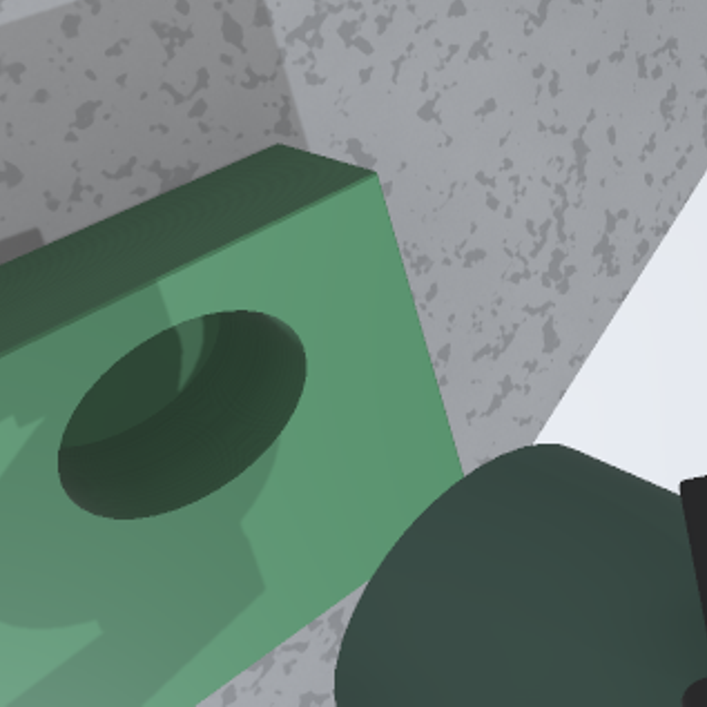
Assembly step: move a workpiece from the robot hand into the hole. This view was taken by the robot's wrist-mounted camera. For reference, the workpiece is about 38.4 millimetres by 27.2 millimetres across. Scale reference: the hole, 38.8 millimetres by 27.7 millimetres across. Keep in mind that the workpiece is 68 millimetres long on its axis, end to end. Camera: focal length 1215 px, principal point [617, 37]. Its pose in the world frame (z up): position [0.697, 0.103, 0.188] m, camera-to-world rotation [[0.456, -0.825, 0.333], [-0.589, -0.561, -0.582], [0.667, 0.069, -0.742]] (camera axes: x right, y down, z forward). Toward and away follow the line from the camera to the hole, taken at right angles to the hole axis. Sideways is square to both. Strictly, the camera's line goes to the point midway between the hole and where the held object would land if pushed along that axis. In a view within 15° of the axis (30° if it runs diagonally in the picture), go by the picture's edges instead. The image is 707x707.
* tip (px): [481, 587]
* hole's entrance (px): [190, 412]
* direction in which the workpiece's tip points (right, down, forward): [-0.73, -0.08, 0.68]
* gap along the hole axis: 70 mm
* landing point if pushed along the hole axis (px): [212, 401]
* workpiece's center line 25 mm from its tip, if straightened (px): [637, 696]

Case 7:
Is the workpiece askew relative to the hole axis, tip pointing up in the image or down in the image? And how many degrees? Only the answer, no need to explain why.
down, 3°

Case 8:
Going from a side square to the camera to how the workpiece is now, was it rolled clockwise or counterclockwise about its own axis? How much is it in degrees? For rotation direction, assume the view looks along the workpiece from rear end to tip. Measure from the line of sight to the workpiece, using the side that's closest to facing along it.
clockwise, 32°

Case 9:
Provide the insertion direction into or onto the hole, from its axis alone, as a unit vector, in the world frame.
[0.00, 0.00, -1.00]

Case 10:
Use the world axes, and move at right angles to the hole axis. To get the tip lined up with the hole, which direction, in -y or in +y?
+y

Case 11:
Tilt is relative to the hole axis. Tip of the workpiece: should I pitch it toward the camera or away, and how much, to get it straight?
Away, 4°

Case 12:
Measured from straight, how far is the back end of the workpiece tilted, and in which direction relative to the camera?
4°, away from the camera

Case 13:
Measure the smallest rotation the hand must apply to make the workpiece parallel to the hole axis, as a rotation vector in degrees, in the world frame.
[-5, -2, 0]

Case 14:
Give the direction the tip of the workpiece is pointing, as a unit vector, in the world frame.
[-0.04, 0.08, -1.00]

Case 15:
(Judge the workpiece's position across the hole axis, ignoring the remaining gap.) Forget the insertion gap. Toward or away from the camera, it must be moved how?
Toward the camera
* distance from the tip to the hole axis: 3 mm
